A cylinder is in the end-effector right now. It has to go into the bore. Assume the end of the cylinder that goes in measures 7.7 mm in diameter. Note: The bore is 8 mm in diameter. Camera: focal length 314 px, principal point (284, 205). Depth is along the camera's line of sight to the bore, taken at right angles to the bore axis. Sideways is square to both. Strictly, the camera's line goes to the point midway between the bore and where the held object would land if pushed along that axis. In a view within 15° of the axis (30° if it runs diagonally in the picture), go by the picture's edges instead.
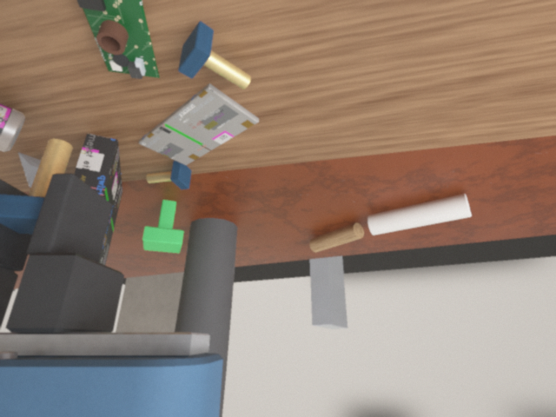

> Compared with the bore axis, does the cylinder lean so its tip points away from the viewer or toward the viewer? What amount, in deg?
0.0°
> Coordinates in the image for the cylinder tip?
(60, 144)
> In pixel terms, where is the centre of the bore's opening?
(110, 43)
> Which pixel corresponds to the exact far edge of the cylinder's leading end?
(59, 149)
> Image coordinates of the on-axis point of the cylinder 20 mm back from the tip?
(44, 192)
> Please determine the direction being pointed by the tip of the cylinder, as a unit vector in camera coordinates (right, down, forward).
[0.00, -0.91, 0.41]
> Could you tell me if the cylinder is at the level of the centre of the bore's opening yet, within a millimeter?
No
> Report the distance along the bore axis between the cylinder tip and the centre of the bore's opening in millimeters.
56 mm
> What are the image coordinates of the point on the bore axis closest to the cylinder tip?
(77, 147)
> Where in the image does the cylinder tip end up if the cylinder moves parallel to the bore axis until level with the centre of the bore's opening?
(97, 41)
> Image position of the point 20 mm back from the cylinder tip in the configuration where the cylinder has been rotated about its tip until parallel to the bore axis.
(44, 192)
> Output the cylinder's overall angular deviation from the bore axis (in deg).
0.0
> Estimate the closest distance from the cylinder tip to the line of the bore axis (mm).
6
